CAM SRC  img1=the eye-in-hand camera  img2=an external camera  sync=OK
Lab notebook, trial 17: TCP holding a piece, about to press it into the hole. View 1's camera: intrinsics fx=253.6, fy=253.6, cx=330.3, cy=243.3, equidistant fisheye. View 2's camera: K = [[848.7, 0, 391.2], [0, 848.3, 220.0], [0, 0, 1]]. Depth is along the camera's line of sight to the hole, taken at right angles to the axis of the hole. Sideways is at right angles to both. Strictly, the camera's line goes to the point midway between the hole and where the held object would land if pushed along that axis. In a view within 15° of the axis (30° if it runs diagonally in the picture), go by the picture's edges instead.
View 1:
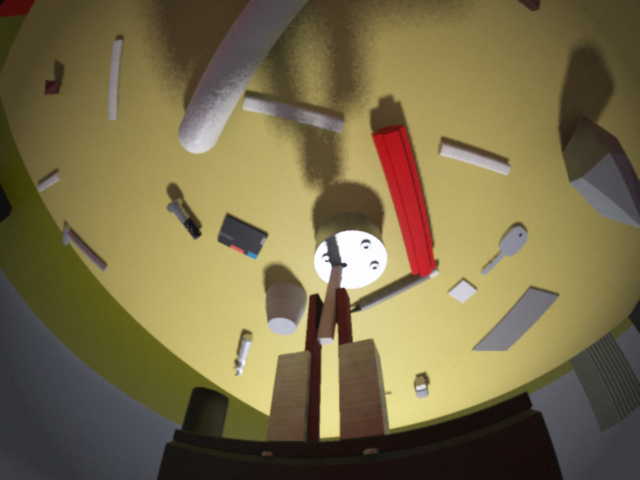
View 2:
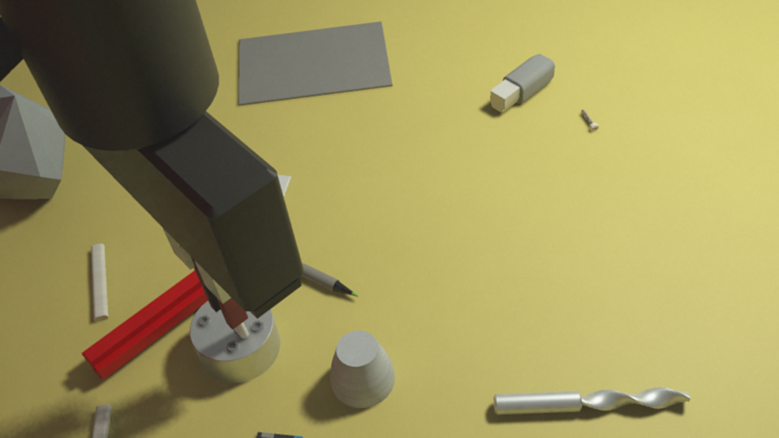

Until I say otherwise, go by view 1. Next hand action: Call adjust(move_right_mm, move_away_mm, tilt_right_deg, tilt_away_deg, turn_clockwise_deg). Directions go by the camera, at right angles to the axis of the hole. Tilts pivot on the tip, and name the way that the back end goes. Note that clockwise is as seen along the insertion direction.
adjust(2.9, -1.0, 7, 4, -4)
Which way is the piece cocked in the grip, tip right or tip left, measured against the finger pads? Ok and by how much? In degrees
Right, 5°
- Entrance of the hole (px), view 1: [341, 266]
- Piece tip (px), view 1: [336, 269]
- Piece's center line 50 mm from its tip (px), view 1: [326, 330]
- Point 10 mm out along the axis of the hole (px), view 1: [342, 276]
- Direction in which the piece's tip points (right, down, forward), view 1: [0.11, -0.50, 0.86]
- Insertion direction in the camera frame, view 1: [-0.01, -0.56, 0.83]
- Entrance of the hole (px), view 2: [239, 330]
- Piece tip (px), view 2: [242, 332]
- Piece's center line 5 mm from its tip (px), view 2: [240, 328]
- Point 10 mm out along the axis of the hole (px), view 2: [235, 320]
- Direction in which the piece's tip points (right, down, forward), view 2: [0.09, 0.54, 0.84]
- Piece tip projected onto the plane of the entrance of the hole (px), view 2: [243, 334]
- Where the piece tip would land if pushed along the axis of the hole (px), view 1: [336, 267]
